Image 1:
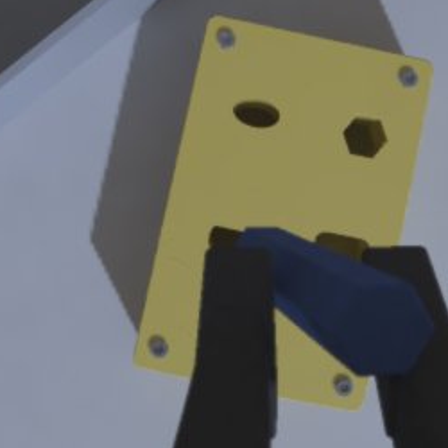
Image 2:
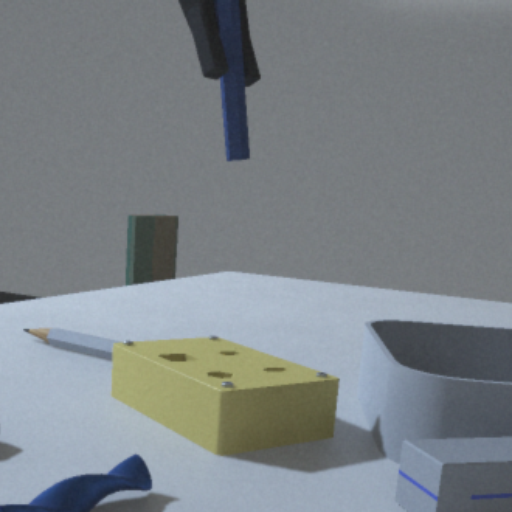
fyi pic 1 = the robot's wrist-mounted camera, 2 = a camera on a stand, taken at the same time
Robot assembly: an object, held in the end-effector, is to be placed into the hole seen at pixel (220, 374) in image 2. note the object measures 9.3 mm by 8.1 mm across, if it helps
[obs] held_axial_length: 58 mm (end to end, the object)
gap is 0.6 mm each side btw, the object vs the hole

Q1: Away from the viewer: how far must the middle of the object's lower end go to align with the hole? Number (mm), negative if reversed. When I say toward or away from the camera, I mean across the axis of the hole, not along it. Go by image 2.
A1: -33.9

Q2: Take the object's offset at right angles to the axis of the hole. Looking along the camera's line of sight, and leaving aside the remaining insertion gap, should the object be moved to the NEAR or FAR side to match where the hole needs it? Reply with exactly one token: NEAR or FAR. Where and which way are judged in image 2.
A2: NEAR

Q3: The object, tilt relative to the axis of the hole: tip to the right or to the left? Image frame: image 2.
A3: right

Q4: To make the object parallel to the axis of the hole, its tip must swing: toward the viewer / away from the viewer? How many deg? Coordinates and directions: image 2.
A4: 5° toward

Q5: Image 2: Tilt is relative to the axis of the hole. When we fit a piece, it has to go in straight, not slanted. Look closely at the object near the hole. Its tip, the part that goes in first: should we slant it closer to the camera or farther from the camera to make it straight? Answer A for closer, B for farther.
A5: A

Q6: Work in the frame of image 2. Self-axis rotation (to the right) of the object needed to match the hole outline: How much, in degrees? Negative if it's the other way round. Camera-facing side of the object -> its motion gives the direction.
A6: -12

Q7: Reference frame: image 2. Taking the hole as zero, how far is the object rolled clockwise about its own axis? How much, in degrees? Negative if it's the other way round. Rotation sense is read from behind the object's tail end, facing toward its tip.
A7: -12
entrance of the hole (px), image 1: (365, 136)
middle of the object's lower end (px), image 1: (261, 254)
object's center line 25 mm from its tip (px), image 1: (300, 278)
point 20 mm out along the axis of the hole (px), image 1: (377, 129)
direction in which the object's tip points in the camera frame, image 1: [-0.16, 0.09, 0.98]
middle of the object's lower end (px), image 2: (238, 160)
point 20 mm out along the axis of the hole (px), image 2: (224, 320)
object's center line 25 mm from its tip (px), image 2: (233, 91)
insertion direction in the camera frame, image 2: [-0.06, 0.97, 0.23]
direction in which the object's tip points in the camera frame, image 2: [0.09, 0.95, 0.30]
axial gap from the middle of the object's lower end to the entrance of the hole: 76.9 mm
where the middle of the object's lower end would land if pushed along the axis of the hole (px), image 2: (224, 355)
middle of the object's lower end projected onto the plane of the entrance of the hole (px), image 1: (252, 233)

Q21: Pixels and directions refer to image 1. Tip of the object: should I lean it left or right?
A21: Right.

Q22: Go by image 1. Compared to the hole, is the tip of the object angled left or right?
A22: Left.
